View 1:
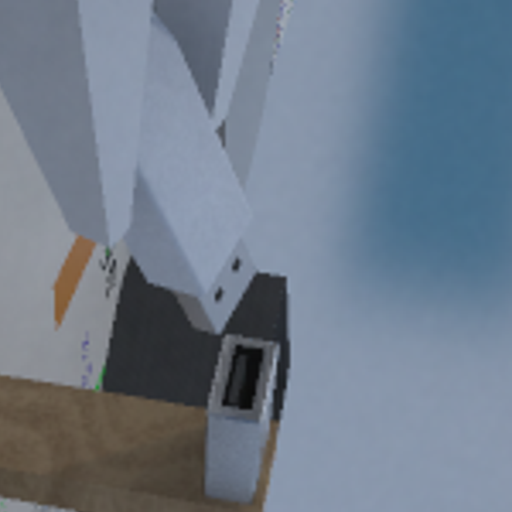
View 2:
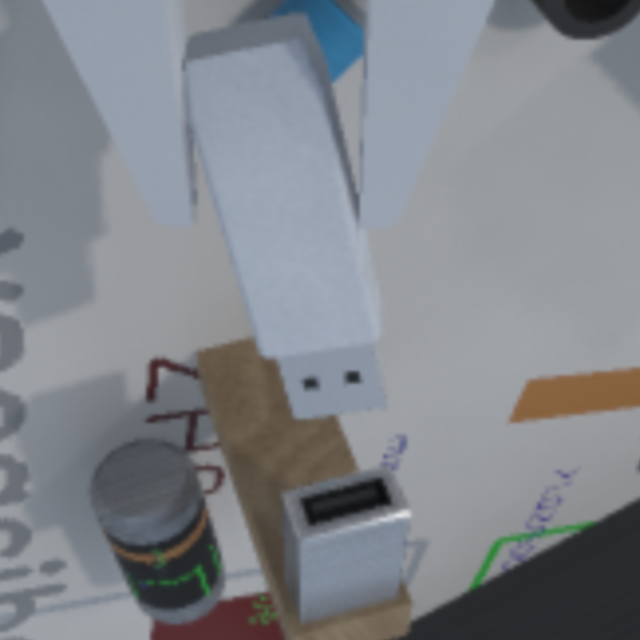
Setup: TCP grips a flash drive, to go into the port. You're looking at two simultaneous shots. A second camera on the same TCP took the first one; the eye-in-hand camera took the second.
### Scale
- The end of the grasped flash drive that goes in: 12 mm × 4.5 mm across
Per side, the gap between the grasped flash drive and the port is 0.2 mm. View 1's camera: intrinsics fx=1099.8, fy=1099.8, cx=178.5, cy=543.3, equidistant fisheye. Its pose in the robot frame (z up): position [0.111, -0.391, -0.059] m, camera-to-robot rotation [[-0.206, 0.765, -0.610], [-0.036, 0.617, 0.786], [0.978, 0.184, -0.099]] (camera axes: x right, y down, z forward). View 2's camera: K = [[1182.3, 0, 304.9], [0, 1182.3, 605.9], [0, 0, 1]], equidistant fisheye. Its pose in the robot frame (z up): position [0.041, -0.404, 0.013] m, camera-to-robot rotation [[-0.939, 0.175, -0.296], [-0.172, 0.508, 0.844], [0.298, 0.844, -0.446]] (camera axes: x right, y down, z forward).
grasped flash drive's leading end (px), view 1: (225,299)
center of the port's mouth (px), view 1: (243,376)
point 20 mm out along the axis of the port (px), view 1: (250,293)
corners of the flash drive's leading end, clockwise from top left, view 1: (231,263), (257,270), (219,336), (192,328)
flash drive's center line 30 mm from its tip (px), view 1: (157,162)
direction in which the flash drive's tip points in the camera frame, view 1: [0.31, 0.38, 0.87]
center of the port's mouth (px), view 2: (346,501)
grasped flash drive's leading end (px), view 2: (341,404)
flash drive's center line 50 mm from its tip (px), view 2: (246,45)
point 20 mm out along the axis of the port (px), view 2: (350,414)
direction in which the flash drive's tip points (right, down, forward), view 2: [0.21, 0.65, 0.73]
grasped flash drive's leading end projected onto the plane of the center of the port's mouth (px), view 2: (338,481)
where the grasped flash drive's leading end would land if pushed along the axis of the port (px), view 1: (221,373)

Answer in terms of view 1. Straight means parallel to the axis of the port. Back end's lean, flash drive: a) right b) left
b

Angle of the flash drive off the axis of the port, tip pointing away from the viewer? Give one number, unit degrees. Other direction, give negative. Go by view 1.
6

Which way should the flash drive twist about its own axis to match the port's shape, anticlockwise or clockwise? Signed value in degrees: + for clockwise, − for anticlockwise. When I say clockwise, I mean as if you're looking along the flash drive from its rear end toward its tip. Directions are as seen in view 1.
-19
